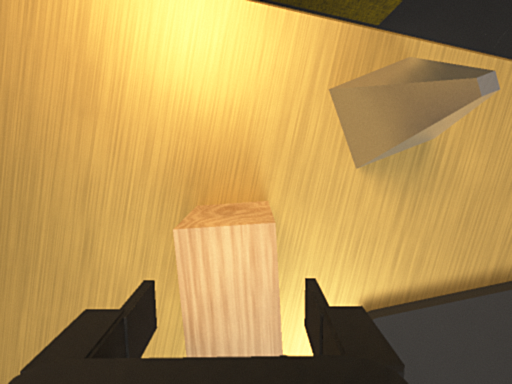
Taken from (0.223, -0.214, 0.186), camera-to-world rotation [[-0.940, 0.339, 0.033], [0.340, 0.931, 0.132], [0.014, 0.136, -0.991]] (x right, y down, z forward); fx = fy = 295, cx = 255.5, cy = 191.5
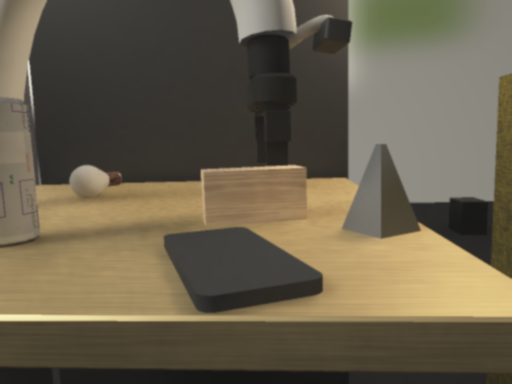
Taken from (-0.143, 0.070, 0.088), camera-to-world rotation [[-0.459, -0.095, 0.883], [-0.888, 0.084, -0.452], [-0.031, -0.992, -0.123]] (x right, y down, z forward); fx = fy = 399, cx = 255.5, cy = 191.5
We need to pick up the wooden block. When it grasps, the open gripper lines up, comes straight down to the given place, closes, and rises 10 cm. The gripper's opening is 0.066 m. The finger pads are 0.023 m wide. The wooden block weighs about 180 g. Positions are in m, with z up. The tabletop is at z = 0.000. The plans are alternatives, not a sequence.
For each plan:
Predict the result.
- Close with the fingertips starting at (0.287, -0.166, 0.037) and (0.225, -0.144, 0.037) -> It's held firmly, and lifts cleanly.
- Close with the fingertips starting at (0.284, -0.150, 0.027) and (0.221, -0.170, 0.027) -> A finger hits the wooden block on the way in.
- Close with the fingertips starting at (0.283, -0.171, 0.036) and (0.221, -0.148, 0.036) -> It's held firmly, and lifts cleanly.
